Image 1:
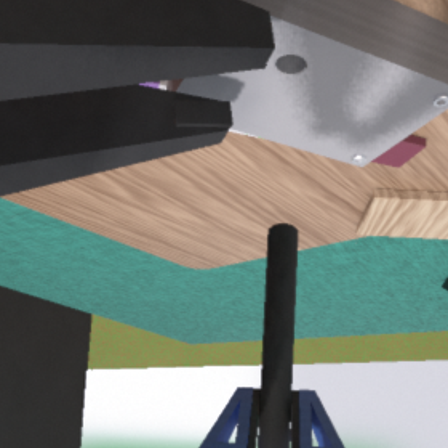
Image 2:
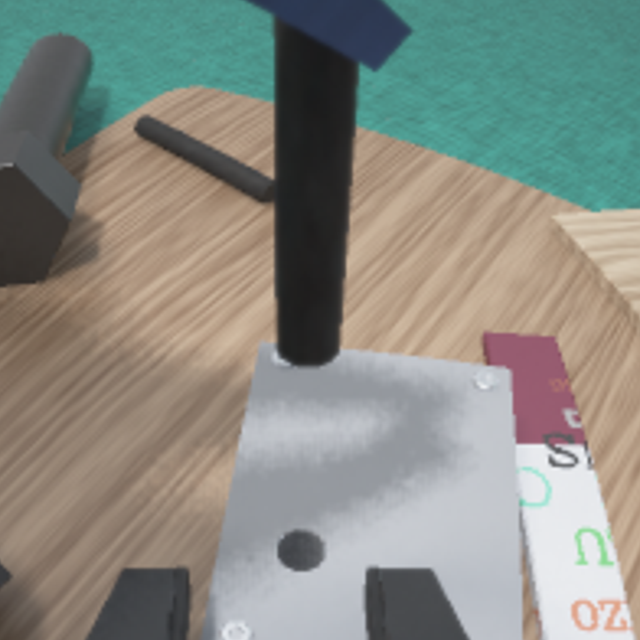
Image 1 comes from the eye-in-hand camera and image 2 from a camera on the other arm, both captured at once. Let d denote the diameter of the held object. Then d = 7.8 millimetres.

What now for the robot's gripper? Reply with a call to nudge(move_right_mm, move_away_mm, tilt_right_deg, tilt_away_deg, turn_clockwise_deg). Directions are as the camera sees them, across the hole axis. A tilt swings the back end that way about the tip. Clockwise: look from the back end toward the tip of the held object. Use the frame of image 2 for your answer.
nudge(0.0, 0.0, 0, 0, 0)
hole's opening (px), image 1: (290, 65)
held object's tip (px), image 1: (283, 227)
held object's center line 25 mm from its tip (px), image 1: (279, 324)
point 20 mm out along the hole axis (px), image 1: (287, 137)
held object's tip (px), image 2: (307, 351)
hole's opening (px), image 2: (301, 549)
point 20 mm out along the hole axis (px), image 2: (303, 474)
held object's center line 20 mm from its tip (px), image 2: (312, 215)
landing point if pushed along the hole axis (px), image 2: (301, 549)
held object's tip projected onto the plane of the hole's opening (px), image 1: (290, 65)
